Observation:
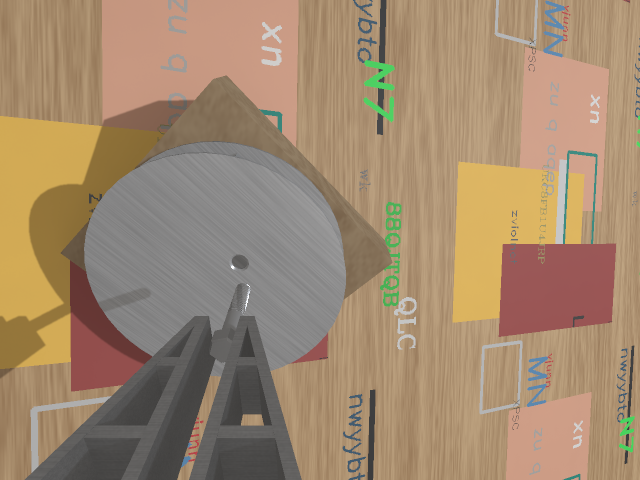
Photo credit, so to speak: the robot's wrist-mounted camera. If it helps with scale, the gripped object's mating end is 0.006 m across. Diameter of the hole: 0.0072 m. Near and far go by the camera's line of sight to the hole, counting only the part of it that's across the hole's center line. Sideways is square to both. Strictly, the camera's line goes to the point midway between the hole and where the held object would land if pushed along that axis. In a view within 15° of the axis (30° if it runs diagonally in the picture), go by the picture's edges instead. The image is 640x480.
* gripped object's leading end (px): (243, 288)
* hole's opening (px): (239, 263)
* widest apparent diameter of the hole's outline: 16 px
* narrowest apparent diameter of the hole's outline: 13 px
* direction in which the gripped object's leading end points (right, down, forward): [0.00, -0.44, 0.90]
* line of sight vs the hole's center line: 31.5°
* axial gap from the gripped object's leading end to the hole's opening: 26.0 mm
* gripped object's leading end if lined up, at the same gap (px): (227, 295)
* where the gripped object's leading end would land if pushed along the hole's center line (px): (253, 257)

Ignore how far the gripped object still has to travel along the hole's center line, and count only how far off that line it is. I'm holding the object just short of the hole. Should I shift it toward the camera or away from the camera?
I should shift it away from the camera.

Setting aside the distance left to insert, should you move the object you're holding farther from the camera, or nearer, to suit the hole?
Farther
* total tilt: 0.0°
